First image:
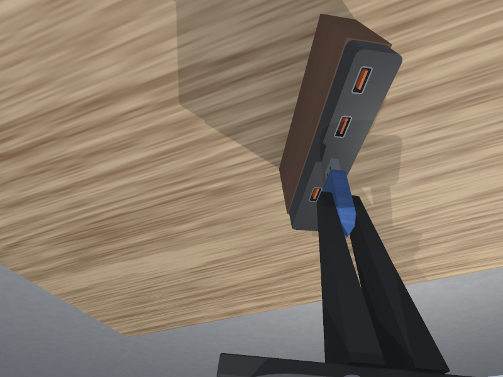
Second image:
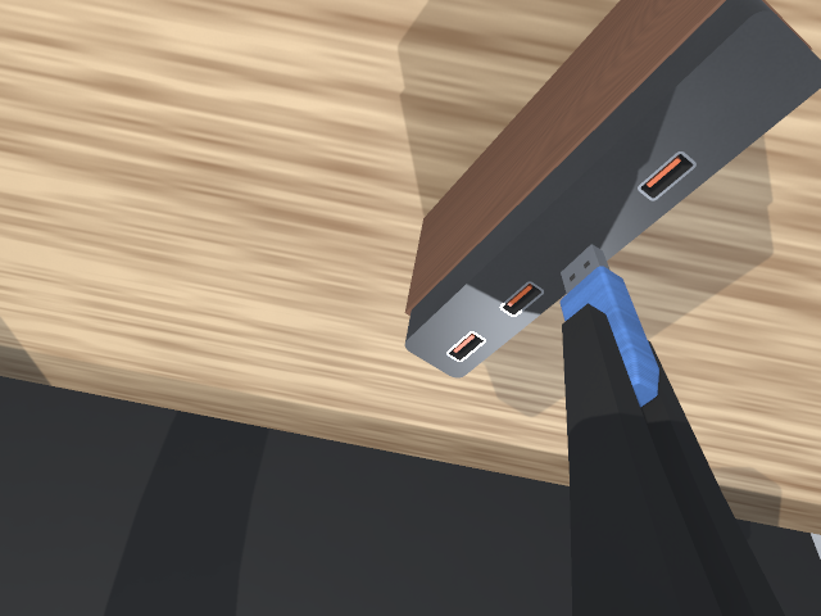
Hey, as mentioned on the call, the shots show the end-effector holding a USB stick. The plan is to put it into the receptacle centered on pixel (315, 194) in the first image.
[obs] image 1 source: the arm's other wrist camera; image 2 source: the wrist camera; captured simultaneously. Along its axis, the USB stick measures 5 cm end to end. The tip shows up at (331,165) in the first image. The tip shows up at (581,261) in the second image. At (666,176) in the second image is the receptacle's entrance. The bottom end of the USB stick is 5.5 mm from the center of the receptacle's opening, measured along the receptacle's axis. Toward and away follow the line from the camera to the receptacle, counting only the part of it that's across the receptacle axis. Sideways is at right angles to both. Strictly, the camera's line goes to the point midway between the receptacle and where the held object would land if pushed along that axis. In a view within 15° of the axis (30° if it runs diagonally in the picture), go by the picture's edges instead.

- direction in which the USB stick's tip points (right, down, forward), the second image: [0.00, -0.66, 0.75]
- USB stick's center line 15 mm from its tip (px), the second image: (593,297)
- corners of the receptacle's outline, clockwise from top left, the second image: (639,188), (680,153), (694,164), (653,199)
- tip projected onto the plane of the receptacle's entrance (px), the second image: (579,250)
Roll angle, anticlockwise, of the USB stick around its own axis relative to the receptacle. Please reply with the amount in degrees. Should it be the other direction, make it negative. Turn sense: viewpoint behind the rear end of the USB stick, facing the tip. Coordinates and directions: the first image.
1
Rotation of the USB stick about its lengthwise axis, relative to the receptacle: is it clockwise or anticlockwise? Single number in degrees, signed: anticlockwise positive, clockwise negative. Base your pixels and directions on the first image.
1
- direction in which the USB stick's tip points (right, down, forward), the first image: [0.08, -0.70, 0.71]
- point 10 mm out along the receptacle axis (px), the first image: (318,204)
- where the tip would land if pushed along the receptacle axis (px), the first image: (329,160)
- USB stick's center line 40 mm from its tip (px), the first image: (341,215)
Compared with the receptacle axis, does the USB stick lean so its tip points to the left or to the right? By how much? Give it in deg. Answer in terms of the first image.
right, 7°
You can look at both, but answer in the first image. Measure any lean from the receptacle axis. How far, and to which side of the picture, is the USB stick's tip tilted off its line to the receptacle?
7° to the right
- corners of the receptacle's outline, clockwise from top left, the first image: (314,187), (321,188), (316,201), (309,200)
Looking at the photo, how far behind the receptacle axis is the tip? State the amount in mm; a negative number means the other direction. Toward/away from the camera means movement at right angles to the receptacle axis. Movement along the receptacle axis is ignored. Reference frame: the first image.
-25
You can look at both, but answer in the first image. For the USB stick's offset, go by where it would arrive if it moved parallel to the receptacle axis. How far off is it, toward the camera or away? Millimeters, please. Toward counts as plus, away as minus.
+25 mm
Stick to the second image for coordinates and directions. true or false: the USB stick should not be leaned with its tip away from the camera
false
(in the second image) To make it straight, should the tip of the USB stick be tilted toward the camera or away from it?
The tip should be tilted 3° away from the camera.
